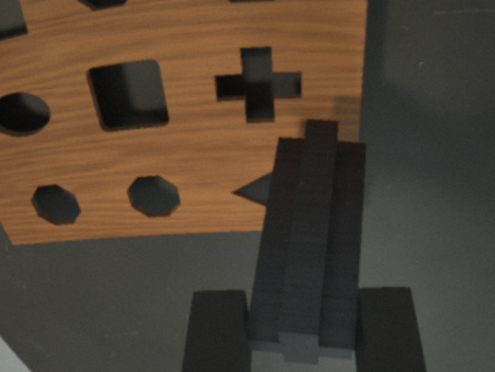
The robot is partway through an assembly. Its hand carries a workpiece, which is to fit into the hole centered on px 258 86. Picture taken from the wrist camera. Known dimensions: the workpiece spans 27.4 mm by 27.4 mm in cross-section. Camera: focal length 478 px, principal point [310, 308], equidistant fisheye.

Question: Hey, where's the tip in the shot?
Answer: [322, 149]

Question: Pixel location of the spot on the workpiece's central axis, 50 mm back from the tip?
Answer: [305, 292]

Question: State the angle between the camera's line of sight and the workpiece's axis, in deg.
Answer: 50°

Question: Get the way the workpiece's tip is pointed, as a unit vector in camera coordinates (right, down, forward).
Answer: [0.10, -0.93, 0.36]

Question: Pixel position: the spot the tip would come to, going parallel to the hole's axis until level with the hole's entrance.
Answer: [320, 130]

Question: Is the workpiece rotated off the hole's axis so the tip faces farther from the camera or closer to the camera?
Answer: Closer

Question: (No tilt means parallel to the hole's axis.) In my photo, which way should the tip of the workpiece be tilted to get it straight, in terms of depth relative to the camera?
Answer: Away from the camera

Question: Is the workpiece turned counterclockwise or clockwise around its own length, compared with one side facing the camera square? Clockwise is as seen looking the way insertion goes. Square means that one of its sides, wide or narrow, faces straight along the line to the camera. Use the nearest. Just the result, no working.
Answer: Counterclockwise

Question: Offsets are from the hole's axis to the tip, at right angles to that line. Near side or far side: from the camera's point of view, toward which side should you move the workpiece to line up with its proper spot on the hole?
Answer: Near side
